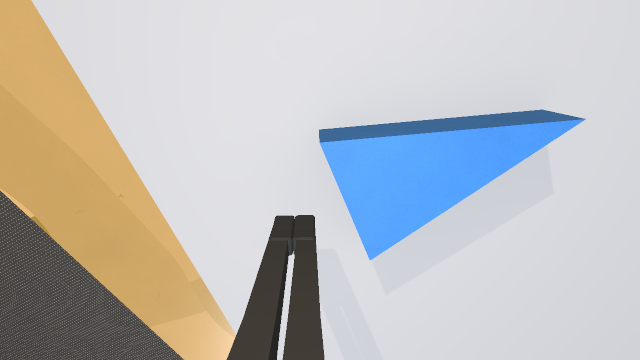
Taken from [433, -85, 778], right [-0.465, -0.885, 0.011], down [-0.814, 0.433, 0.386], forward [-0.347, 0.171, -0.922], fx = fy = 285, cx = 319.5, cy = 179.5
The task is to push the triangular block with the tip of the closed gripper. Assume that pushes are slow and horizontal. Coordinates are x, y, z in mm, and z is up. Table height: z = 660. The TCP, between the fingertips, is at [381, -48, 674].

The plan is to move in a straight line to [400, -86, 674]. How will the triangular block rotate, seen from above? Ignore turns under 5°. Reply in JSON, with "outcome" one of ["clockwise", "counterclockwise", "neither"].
{"outcome": "clockwise"}
